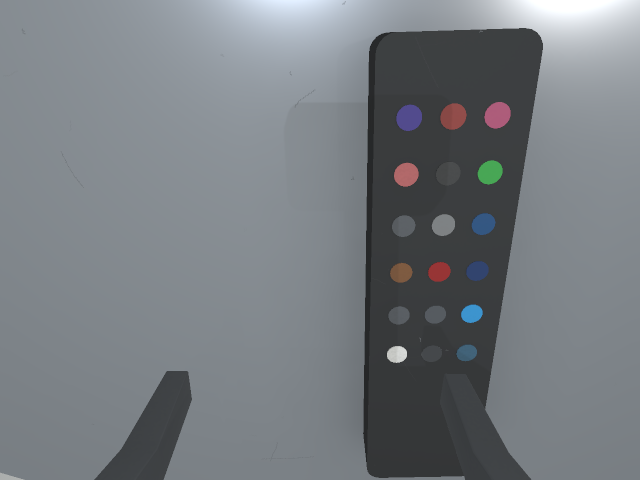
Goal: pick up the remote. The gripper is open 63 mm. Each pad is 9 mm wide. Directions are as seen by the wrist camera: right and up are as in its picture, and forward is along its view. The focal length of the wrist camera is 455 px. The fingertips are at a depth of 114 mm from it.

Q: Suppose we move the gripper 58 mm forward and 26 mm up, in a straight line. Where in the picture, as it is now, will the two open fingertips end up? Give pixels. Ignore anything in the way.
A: (234, 266) and (400, 268)

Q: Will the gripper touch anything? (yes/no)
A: yes

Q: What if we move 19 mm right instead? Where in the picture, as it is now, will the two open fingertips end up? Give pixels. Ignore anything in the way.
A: (264, 385) and (515, 388)
